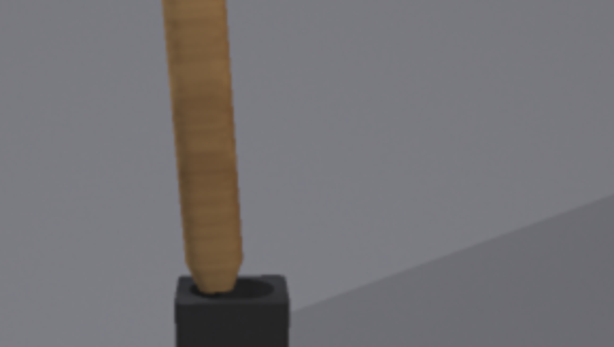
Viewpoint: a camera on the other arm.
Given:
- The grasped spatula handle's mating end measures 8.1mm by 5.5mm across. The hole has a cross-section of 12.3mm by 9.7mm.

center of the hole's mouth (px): x=231, y=288
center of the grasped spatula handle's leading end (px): x=216, y=288
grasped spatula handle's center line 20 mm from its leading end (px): x=205, y=145
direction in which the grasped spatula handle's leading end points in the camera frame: [0.08, 0.92, 0.39]
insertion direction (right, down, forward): [0.01, 0.93, 0.38]
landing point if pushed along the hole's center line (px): x=216, y=295
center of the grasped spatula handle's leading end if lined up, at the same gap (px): x=231, y=281
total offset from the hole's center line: 3.8 mm
